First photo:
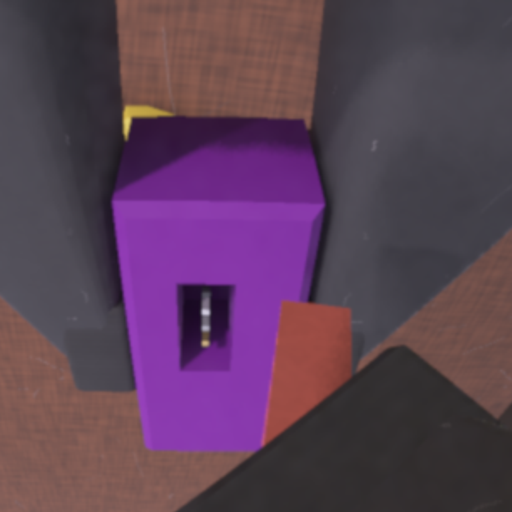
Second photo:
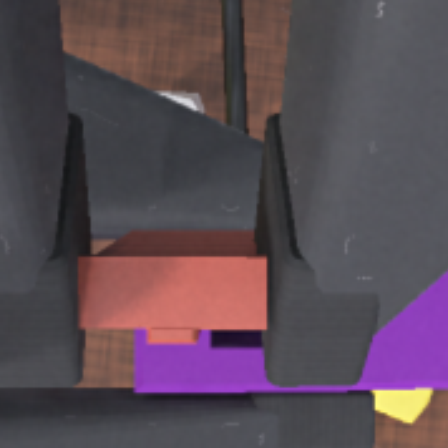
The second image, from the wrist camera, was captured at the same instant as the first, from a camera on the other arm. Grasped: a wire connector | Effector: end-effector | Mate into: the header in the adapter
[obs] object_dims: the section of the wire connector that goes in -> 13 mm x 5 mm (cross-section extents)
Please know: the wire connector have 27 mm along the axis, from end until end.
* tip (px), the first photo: (304, 363)
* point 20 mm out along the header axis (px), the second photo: (291, 330)
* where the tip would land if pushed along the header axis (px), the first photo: (292, 268)
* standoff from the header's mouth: 11 mm

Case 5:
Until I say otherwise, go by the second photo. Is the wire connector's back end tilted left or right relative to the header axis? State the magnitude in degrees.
left, 6°

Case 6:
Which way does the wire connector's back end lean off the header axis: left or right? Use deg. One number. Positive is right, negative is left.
-6
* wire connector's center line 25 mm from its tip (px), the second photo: (173, 288)
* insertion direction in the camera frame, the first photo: [0.00, -0.75, 0.66]
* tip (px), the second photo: (194, 253)

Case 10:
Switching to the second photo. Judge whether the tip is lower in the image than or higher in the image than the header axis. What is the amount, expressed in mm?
higher, 8 mm

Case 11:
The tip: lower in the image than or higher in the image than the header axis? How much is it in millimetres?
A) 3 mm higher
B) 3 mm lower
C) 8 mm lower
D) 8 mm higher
D
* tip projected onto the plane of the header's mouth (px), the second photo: (190, 258)

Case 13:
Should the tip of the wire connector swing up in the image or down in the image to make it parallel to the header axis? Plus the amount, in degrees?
down, 9°

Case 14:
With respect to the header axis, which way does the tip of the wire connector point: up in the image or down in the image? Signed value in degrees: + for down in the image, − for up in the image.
-9
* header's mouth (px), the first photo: (205, 331)
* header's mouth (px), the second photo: (267, 324)

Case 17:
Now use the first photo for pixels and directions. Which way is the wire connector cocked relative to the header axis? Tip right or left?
right

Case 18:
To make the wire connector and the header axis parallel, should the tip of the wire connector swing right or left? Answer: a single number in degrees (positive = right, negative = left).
-9

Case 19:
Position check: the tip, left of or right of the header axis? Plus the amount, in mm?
right, 9 mm
